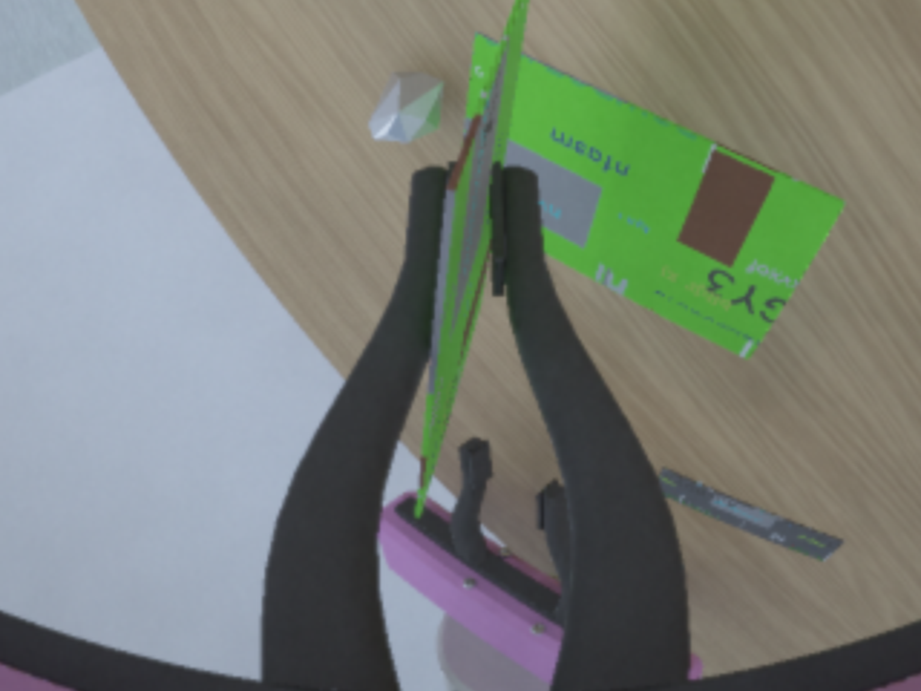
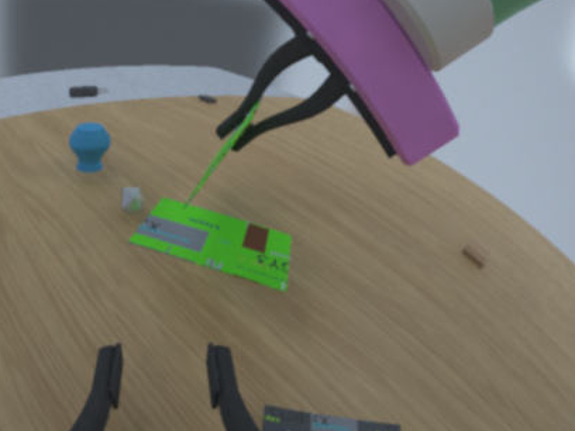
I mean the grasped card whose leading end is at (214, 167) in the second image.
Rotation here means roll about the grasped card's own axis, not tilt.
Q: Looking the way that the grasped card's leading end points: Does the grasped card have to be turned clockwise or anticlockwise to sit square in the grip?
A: Anticlockwise
